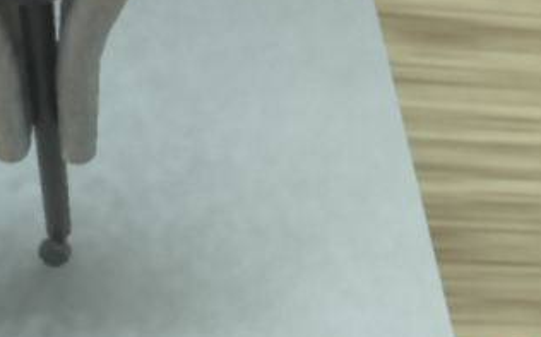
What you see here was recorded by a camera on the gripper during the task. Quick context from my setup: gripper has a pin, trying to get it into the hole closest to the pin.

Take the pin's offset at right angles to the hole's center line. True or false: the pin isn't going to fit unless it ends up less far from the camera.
True

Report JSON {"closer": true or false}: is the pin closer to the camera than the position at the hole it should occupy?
{"closer": false}

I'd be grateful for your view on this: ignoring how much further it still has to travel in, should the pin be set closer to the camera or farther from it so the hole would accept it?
closer

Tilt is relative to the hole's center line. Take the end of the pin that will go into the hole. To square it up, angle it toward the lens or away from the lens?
Away from the lens

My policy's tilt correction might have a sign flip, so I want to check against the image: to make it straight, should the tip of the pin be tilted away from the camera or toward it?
The tip should be tilted away from the camera.

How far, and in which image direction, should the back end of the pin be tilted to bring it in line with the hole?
4° to the right

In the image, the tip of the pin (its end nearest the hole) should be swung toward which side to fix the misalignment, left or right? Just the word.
left

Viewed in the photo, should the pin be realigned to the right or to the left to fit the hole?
Left
